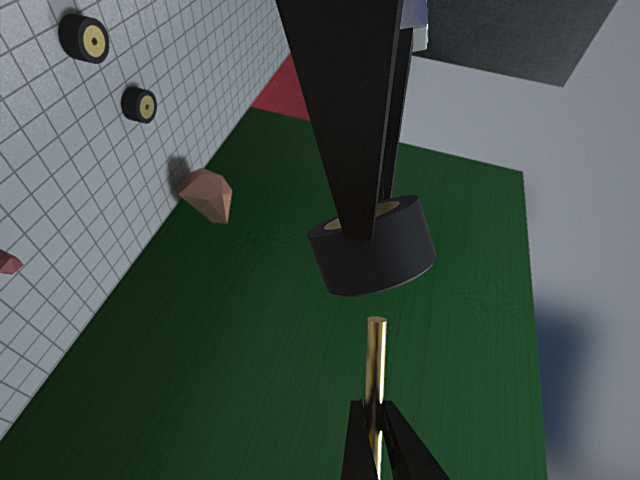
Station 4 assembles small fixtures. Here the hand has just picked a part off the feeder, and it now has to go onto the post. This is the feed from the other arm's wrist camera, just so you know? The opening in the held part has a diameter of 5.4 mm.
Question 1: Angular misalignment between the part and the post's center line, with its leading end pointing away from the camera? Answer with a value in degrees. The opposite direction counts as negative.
9
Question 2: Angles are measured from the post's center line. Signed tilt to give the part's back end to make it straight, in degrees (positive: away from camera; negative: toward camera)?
+9°
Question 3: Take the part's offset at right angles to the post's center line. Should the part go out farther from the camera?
No
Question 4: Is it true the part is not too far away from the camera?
No
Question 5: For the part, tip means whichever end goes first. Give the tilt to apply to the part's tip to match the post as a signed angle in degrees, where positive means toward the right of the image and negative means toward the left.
-20°
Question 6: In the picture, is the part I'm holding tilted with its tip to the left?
No
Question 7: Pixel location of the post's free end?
(377, 319)
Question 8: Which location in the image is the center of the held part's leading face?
(380, 272)
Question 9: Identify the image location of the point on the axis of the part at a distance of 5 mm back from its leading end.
(374, 254)
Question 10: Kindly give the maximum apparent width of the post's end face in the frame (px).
20 px
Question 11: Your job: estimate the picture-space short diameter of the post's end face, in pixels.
6 px
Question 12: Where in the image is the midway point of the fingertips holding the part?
(369, 235)
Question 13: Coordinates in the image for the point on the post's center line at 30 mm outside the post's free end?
(382, 200)
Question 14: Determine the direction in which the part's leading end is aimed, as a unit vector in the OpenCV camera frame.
[0.34, 0.92, 0.18]
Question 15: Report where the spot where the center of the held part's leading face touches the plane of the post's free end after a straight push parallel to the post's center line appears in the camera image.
(378, 313)
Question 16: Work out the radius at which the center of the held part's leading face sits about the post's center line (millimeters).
5 mm
